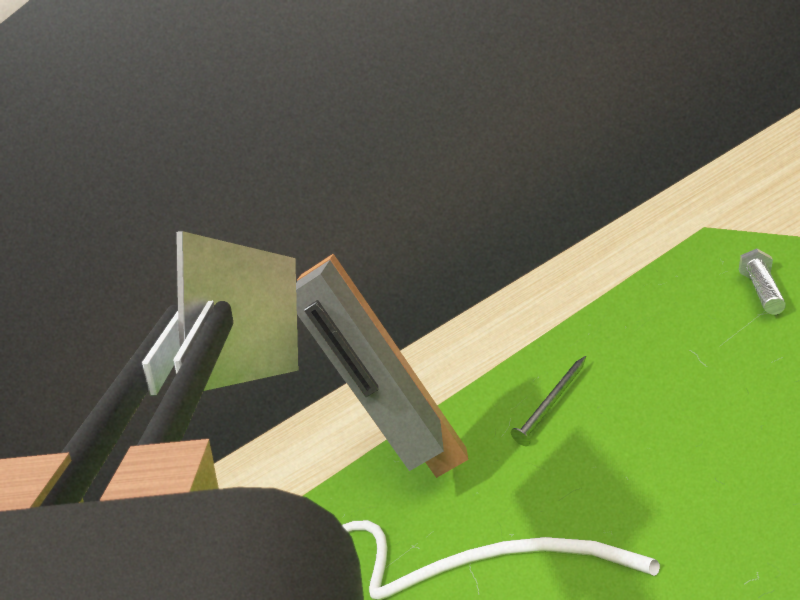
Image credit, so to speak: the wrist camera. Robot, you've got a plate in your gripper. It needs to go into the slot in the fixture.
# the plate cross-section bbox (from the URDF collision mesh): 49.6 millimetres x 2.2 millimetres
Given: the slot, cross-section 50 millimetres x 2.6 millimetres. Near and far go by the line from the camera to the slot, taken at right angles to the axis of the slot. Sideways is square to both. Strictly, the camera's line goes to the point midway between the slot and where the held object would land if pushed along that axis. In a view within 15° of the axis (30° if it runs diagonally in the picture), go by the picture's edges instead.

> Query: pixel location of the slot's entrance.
(341, 350)
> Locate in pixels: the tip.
(294, 314)
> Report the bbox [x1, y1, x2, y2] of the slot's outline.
[310, 309, 371, 391]
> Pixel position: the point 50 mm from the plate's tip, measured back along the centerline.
(241, 313)
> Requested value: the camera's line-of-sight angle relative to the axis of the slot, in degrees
20°
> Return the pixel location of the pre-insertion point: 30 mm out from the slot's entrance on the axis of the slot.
(334, 372)
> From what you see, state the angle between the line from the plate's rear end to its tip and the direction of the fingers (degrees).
28°
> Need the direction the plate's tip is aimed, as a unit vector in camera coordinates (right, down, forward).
[0.22, 0.04, 0.97]
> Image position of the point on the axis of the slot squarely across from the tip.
(334, 373)
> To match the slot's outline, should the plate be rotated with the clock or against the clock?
against
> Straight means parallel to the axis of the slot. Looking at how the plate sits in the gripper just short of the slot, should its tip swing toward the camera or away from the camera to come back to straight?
Its tip should swing 9° toward the camera.
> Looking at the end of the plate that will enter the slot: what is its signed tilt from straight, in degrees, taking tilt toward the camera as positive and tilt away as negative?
-9°
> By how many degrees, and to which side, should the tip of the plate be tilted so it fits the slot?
18° to the left
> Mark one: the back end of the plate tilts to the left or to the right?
left
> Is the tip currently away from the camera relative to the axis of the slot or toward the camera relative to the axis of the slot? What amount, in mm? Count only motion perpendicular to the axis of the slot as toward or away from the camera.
toward, 18.1 mm
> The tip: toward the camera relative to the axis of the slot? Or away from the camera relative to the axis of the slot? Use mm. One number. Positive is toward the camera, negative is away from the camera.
+18.1
